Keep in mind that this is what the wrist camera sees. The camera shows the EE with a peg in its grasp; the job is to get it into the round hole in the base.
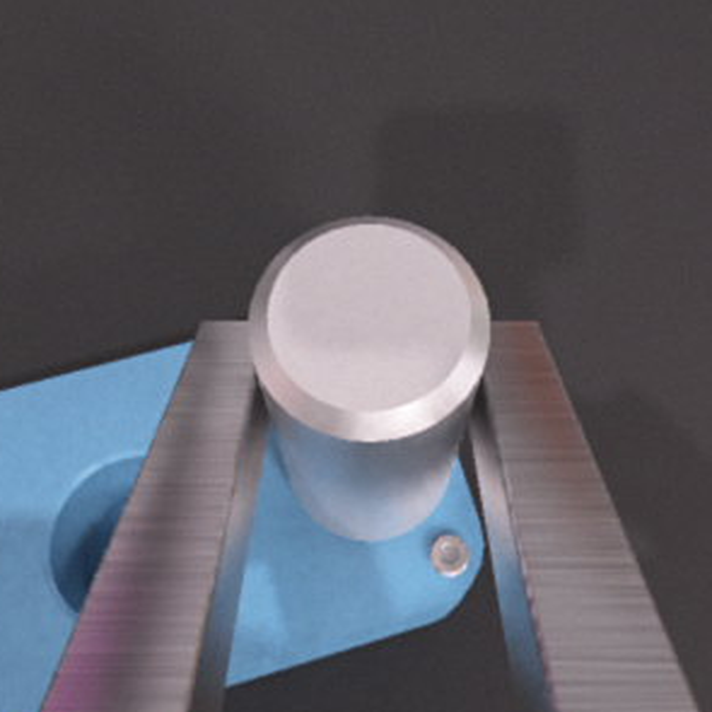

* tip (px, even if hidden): (369, 460)
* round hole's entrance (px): (132, 538)
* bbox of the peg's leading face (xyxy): [303, 396, 435, 528]
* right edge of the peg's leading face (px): (435, 460)
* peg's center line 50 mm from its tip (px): (369, 320)
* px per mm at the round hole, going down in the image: 7.7
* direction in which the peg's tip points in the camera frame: [0.00, 0.48, 0.88]
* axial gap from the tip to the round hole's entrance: 1 mm
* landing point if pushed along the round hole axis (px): (369, 462)
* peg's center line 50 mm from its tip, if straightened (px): (369, 320)
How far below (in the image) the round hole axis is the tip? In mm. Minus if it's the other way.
-10
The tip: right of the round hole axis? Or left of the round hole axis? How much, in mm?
right, 32 mm
